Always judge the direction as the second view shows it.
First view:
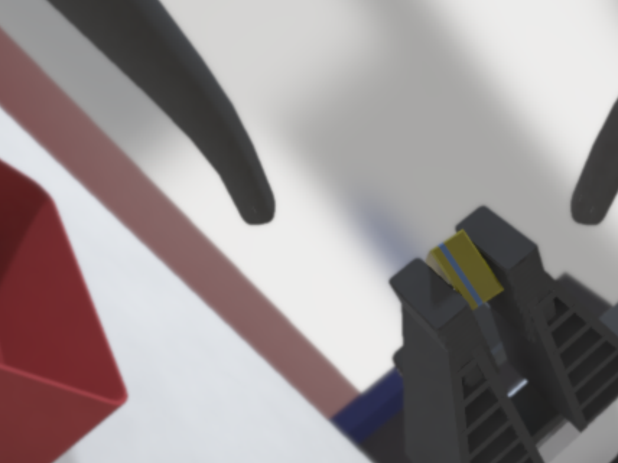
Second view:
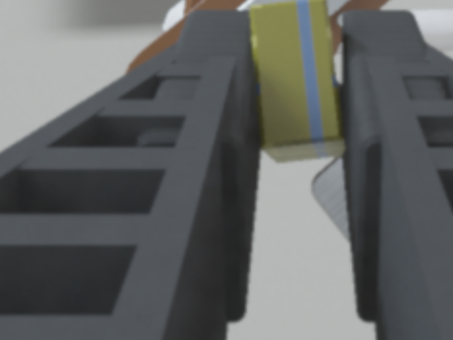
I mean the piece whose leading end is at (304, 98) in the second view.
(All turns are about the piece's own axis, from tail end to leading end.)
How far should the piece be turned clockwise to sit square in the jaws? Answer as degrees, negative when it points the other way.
6

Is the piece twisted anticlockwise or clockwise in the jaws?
anticlockwise
